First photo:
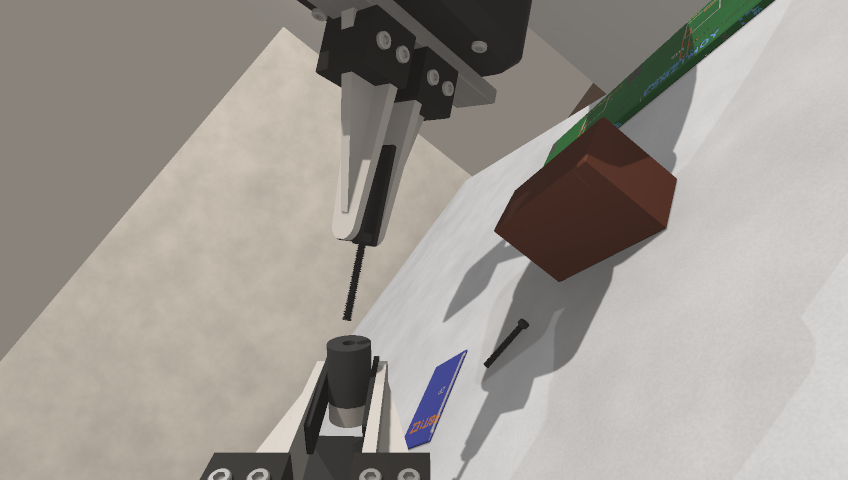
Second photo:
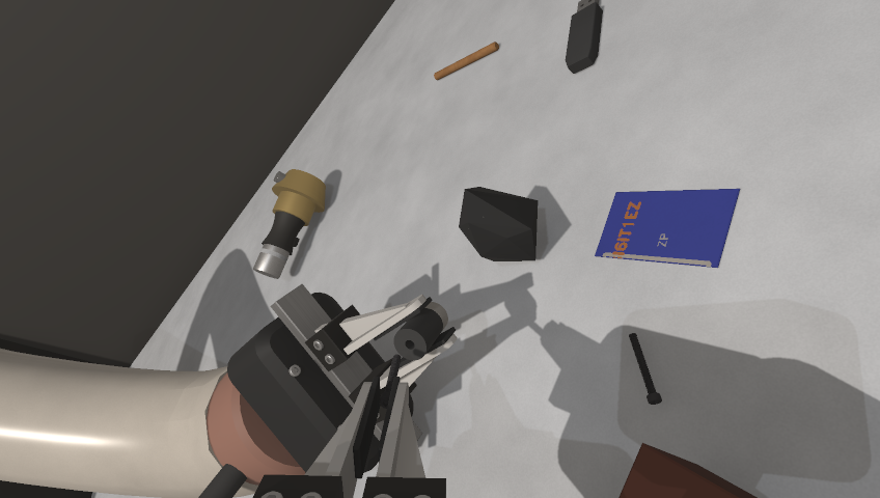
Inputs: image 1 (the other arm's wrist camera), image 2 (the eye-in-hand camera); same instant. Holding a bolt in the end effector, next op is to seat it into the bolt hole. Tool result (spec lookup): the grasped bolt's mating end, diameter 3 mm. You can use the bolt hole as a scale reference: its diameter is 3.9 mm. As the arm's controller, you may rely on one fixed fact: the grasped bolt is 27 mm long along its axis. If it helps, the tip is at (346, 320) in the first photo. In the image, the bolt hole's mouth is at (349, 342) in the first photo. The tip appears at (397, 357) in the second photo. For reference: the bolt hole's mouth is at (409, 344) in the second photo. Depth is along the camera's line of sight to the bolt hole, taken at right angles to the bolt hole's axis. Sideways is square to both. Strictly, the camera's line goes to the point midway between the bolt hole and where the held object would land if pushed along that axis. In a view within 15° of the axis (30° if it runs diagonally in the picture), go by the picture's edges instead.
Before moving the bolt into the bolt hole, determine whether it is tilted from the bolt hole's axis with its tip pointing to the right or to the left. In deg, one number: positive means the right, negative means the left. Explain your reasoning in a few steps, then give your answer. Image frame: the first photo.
Tip at (346, 320)
20 mm back along its center line: (360, 254)
If it were straight, that would be at (344, 253)
The difference has a component of 15.4 px to the right
At about 3.42 px/mm, that's 15.4 / 3.42 = 4.5 mm
Its rear end leans asin(4.5 / 20) = 13° that way, so its tip points to the left
Answer: -13
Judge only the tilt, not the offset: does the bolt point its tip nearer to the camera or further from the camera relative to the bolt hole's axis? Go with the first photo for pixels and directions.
nearer
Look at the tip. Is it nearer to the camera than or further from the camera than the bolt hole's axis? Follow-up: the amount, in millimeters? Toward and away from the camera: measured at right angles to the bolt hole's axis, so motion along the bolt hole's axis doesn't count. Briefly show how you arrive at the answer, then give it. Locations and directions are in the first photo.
The first photo: tip at (346, 320), bolt hole at (349, 342)
The second photo: tip at (397, 357), bolt hole at (409, 344)
Let g be the gap along the axis, d the offset away from the first photo's camera, and s the offset to the right in the first photo
s ≈ -0.5 mm
In the first photo it looks 6.6 mm out along the axis: 0.93 g + 0.36 d = 6.6
In the second photo it looks 6.4 mm out along the axis: 0.63 g - 0.78 d + 0.07 s = 6.4
Solving: g = 7.8 mm, d = -1.9 mm
Answer: 1.9 mm nearer
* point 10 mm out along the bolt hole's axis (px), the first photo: (348, 311)
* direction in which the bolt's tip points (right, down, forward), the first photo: [-0.19, 0.98, -0.10]
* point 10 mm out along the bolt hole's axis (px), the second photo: (398, 358)
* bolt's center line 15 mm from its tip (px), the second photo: (391, 381)
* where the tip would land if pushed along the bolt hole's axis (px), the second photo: (406, 346)
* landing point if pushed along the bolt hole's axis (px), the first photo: (347, 345)
